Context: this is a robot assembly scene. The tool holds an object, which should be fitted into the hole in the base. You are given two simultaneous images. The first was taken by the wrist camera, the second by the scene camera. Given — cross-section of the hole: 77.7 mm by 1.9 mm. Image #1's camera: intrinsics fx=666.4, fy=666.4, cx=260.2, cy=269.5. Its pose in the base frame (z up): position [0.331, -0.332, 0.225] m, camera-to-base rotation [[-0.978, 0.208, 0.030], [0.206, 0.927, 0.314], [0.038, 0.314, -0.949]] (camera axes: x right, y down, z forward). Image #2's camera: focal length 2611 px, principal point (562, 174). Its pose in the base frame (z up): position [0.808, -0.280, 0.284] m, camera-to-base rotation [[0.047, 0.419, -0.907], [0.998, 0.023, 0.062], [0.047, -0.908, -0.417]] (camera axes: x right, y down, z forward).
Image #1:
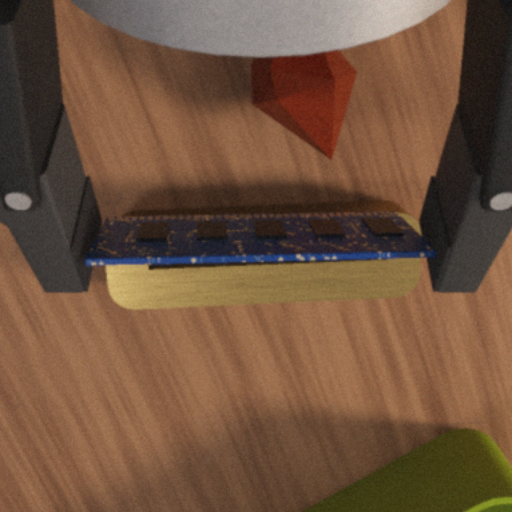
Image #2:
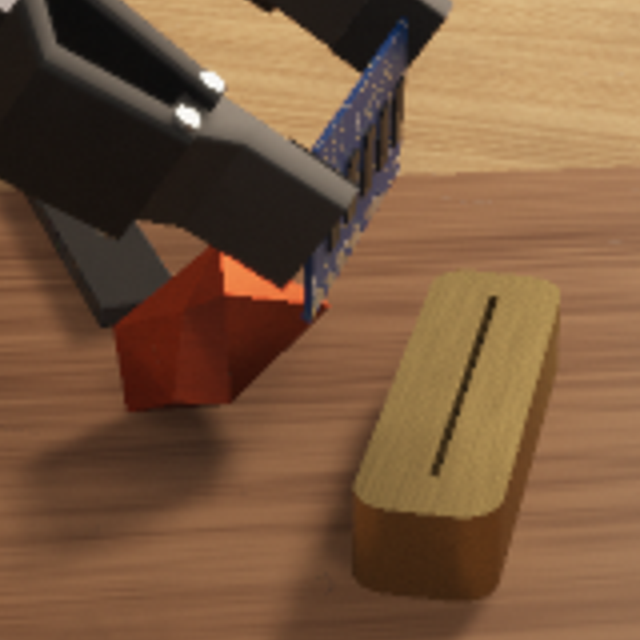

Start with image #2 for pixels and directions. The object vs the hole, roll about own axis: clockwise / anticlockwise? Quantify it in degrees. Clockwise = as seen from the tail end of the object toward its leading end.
2° clockwise
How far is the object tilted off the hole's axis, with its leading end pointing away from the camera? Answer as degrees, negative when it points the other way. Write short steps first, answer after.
If it were straight, the object would be seen about 64° from end-on
It's seen about 66° from end-on
Its tail end leans 66 - 64 = 2° further from the camera, so its leading end points nearer to the camera
=> -2
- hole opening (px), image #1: (268, 261)
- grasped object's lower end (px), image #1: (253, 216)
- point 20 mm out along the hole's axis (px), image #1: (271, 282)
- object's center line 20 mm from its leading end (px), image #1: (259, 238)
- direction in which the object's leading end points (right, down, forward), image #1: [-0.08, -0.33, 0.94]
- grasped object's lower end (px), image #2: (354, 241)
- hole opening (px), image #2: (466, 380)
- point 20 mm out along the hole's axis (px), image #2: (469, 294)
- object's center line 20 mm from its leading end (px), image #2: (358, 149)
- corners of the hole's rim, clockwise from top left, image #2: (489, 298), (497, 299), (439, 473), (430, 472)
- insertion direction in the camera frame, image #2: [-0.05, 0.91, 0.42]
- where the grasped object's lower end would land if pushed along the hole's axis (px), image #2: (352, 380)
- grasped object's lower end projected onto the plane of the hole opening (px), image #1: (250, 192)
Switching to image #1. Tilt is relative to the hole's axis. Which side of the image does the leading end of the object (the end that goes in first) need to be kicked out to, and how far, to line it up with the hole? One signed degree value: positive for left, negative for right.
-2°
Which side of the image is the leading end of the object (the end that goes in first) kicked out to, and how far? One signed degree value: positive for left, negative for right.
2°
